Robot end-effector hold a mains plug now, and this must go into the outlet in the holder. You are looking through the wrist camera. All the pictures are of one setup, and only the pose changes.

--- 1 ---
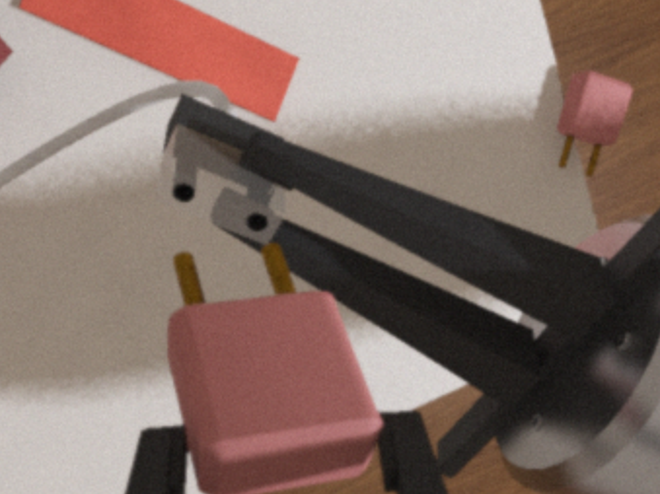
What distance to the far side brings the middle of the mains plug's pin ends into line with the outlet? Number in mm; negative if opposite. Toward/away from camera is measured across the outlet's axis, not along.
+6
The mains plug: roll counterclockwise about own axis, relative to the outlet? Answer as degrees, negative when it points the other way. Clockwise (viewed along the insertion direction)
+21
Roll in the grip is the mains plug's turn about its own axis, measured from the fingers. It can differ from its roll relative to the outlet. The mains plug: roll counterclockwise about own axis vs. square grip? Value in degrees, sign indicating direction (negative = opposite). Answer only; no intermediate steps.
-10
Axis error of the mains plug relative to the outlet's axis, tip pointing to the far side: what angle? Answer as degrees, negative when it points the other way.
-7
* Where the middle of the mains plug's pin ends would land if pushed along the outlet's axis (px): (230, 186)
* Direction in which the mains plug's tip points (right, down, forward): [-0.26, -0.76, 0.59]

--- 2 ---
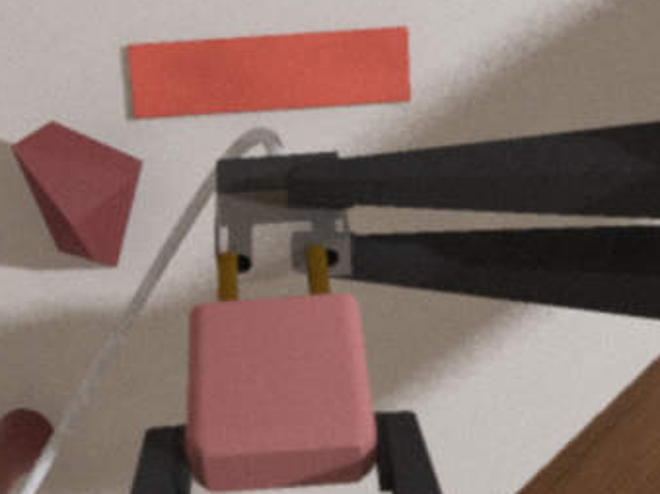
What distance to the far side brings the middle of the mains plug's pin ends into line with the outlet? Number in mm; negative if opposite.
+2
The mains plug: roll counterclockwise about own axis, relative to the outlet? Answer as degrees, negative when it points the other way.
0
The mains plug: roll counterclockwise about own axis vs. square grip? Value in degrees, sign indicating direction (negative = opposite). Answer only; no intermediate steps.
0
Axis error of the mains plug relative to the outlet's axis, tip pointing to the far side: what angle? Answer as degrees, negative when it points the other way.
-6
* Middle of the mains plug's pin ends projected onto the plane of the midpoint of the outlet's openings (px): (271, 252)
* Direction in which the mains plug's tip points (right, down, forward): [-0.05, -0.76, 0.64]

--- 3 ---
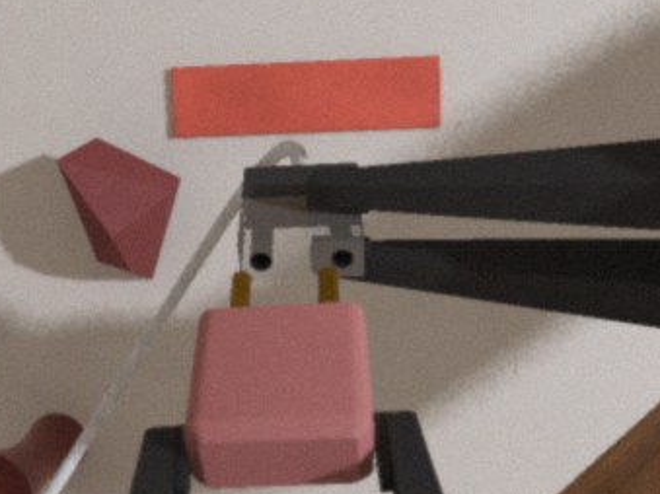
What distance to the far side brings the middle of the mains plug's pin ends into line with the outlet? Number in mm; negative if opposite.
+5
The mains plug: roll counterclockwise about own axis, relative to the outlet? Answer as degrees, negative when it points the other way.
+1
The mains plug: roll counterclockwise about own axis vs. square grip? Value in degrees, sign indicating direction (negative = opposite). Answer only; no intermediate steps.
+1
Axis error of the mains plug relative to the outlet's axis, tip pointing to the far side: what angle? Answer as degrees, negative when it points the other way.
0
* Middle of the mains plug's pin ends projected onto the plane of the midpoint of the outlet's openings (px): (285, 244)
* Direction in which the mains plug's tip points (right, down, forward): [0.01, -0.67, 0.75]
